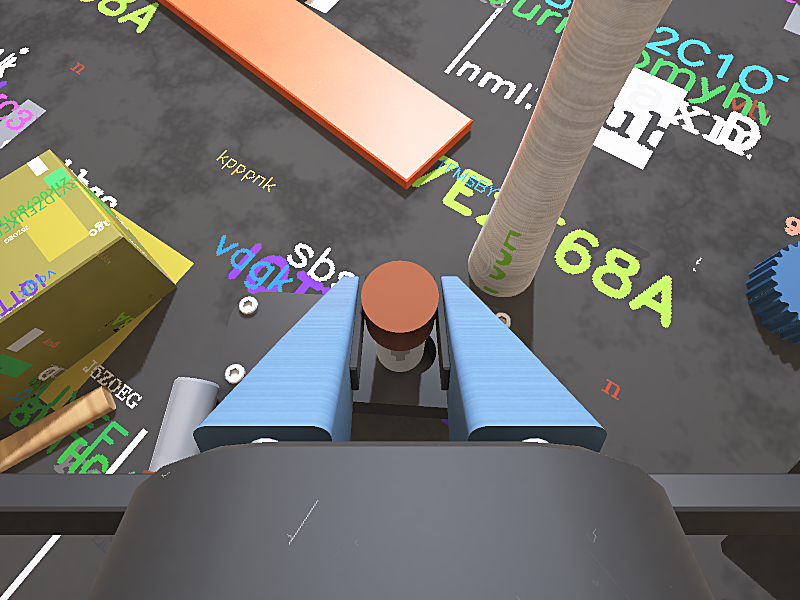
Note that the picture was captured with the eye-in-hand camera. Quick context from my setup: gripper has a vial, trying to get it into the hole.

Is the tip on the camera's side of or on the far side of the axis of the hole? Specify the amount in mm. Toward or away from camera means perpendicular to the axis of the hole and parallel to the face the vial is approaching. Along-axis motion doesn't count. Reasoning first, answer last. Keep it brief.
Tip at [399, 349], hole at [411, 351]
Gap along the axis ≈ 2.1 mm
Pushed straight in, it lands at [399, 351]
Its miss has a component of 1.0 px towards the camera
Scale that way ≈ 3.24 px/mm
Offset = 1.0 / 3.24 = 0.3 mm
So: Camera's side, 0.3 mm
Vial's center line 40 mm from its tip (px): [399, 299]
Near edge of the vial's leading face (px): [399, 370]
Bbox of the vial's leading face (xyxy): [378, 329, 421, 370]
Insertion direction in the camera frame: [0.00, 0.37, 0.93]
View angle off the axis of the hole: 16°
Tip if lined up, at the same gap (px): [411, 349]
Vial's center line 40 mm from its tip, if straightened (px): [399, 299]
